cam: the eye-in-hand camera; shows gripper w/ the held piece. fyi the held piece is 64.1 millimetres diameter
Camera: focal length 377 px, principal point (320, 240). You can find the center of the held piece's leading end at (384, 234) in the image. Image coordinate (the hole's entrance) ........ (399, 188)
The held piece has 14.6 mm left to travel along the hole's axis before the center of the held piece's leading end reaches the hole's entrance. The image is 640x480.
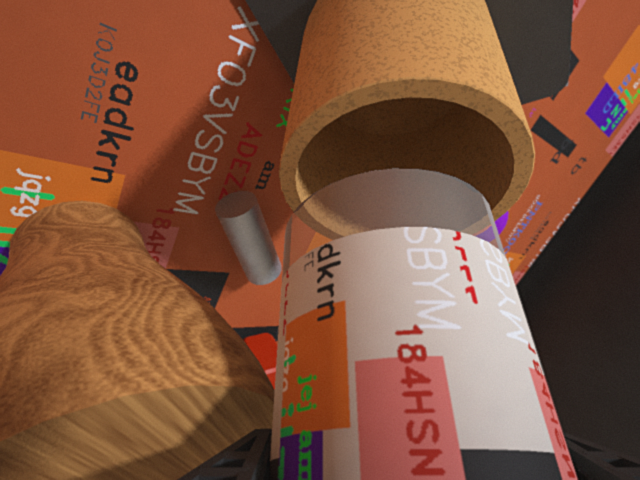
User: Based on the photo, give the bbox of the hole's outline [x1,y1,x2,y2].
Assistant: [296, 97, 513, 244]
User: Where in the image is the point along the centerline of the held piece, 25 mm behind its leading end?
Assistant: (392, 306)
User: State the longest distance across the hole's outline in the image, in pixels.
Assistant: 219 px
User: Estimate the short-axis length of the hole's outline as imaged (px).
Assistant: 145 px
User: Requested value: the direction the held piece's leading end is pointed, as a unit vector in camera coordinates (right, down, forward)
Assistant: [0.00, -0.83, 0.56]
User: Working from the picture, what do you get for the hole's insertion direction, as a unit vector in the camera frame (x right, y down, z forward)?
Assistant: [0.08, -0.83, 0.55]
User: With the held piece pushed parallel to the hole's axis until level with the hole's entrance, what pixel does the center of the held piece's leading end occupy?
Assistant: (383, 200)
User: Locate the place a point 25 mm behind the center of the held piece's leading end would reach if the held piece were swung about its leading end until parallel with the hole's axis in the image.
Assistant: (386, 306)
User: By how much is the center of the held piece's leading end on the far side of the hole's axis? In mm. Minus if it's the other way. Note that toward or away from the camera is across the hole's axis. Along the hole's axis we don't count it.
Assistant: 5.7
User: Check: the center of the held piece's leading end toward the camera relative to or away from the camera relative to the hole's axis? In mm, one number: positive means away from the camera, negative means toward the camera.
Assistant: 5.7
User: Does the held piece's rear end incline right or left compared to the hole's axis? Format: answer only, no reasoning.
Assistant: right
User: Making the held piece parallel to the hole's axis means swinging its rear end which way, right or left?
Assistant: left
